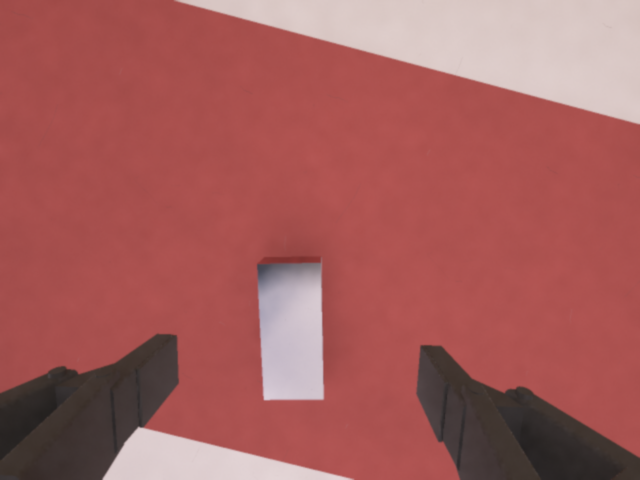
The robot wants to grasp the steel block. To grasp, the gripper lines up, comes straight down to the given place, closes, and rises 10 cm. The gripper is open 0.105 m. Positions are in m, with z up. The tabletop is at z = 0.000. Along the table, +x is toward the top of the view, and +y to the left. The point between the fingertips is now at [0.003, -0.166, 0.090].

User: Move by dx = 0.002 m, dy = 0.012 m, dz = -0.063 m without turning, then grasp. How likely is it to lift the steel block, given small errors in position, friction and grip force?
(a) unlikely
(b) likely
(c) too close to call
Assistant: a
